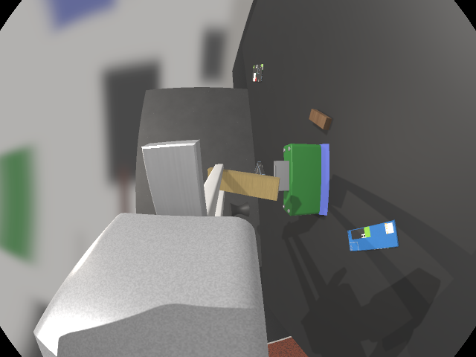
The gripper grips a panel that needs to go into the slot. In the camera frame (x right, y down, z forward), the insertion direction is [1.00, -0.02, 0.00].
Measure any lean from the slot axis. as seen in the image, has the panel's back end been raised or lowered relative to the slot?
it's been raised.
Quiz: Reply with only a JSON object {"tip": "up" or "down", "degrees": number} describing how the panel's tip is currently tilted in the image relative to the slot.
{"tip": "down", "degrees": 10}
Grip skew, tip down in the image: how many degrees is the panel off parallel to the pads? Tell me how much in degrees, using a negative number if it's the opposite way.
+2
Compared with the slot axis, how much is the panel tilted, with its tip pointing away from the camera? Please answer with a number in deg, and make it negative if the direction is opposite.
-19
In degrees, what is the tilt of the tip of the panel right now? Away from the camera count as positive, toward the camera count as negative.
-19°
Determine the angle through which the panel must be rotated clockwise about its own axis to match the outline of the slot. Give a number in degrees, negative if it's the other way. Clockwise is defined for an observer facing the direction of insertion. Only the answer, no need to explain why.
-18
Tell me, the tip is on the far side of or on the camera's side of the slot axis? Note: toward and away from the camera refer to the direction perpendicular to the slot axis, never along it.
camera's side
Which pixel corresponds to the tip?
(278, 189)
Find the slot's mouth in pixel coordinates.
(275, 175)
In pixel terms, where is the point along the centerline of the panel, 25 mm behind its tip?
(253, 185)
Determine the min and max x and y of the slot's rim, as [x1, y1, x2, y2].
[274, 165, 276, 185]
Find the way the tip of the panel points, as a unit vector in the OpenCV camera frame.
[0.93, 0.15, -0.33]
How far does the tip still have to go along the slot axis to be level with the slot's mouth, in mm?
5.2 mm
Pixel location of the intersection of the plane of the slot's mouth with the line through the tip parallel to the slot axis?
(283, 189)
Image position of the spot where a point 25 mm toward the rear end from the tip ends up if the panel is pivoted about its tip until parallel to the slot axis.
(252, 190)
